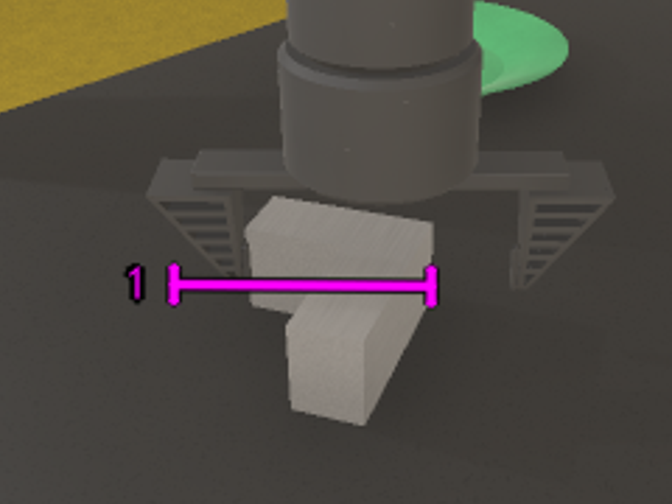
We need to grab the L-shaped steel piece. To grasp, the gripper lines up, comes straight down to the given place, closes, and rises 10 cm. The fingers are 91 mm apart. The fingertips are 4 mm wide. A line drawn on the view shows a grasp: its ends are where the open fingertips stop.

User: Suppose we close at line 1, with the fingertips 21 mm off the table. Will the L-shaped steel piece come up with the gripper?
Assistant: Yes.
